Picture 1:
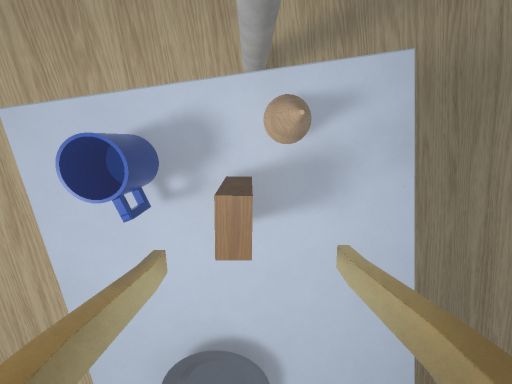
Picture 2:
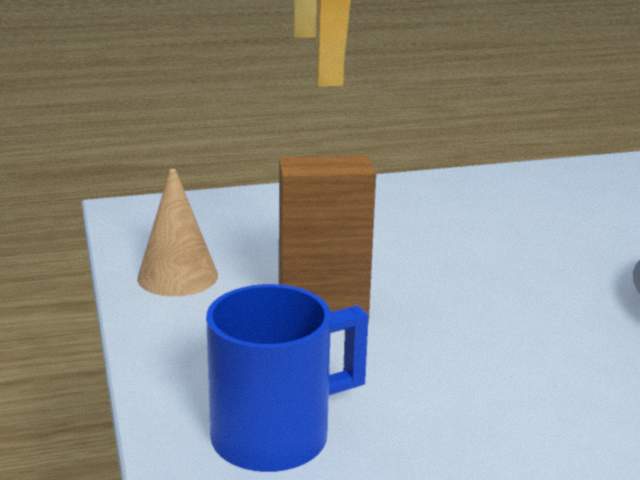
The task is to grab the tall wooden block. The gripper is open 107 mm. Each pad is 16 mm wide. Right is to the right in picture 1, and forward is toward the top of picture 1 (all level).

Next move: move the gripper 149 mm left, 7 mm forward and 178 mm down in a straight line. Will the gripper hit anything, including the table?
Yes.
